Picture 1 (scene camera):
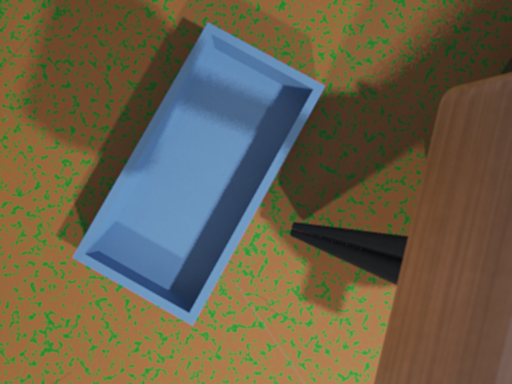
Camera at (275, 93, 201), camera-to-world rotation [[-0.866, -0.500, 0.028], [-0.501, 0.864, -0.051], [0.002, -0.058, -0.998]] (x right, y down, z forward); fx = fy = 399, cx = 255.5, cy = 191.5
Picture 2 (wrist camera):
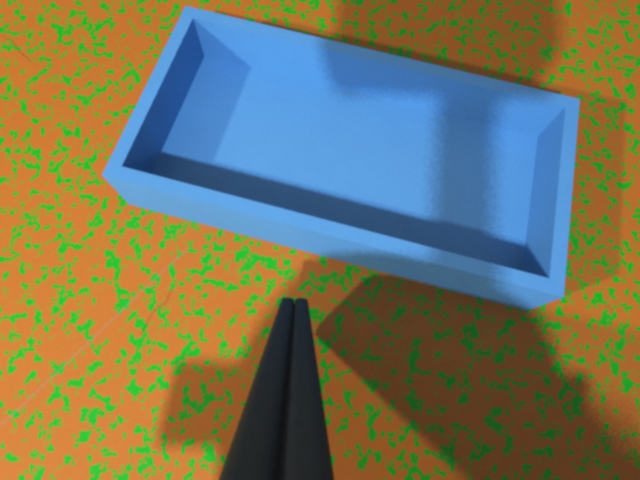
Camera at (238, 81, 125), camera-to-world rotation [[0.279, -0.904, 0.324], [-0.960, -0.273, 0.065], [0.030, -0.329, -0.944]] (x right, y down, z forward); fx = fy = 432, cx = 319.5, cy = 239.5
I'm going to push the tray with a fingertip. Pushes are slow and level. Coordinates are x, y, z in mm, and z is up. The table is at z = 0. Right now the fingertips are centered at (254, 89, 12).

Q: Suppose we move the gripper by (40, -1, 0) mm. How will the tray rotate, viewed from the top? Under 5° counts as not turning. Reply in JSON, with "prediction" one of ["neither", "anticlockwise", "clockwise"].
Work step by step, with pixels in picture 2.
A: The push goes from (294, 318) to (337, 187).
In picture 2, it goes mostly up.
The center of mass is at (349, 158). Projected to the push's height, it's at (350, 149).
The push's line passes through the center of mass.
Pushing up, through the center of mass, slides it with almost no turn.
Answer: {"prediction": "neither"}

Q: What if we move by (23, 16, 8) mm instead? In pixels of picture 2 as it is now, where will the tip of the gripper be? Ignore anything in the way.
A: (261, 211)

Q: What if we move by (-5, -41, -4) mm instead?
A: (439, 386)
